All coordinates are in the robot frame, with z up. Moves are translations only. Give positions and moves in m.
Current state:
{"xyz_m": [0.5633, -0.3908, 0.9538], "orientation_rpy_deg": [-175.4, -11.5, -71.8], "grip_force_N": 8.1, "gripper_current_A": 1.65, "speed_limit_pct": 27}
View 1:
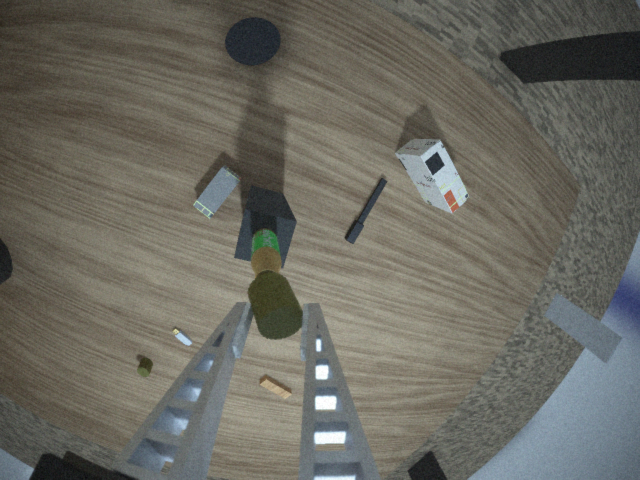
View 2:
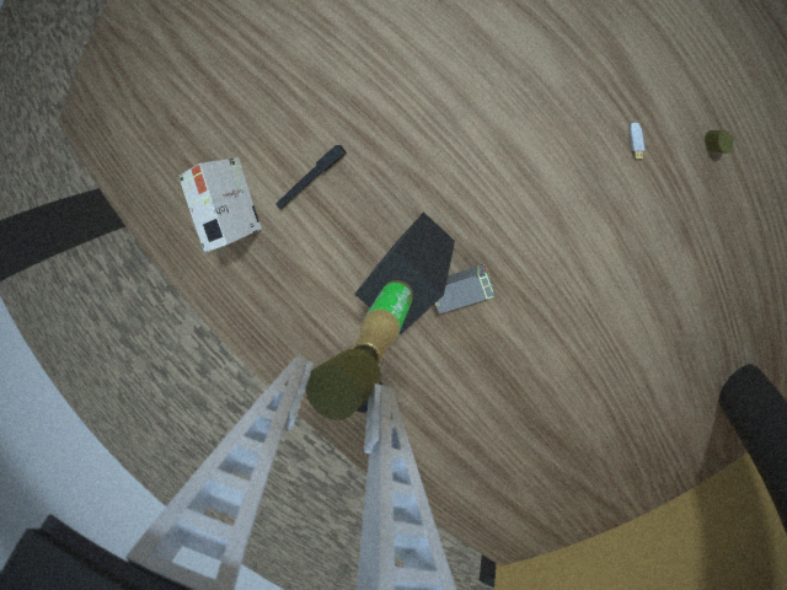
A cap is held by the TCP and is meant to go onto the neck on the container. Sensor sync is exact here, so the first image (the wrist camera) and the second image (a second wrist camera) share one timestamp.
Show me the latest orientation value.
[-175.4, -11.5, -71.8]
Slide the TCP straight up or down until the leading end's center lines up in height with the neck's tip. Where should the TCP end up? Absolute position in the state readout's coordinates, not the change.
[0.5633, -0.3908, 0.9430]
